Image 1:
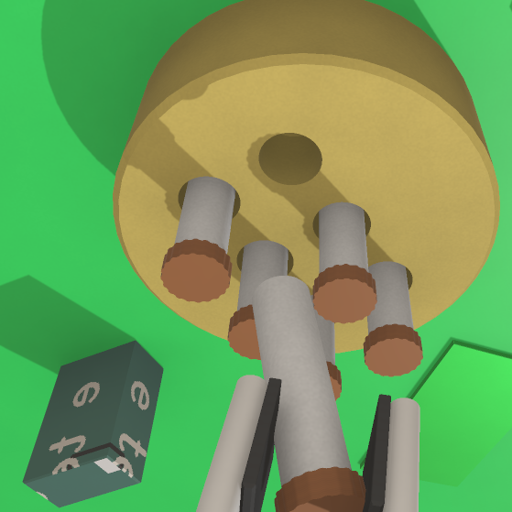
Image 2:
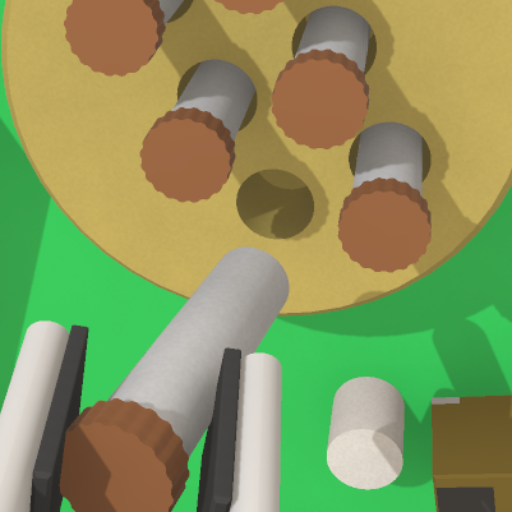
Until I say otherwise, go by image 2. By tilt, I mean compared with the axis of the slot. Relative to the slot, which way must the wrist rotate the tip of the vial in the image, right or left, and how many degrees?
Left, 10.4 degrees
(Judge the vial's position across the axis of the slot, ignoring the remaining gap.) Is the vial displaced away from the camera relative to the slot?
No
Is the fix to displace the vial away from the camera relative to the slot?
Yes
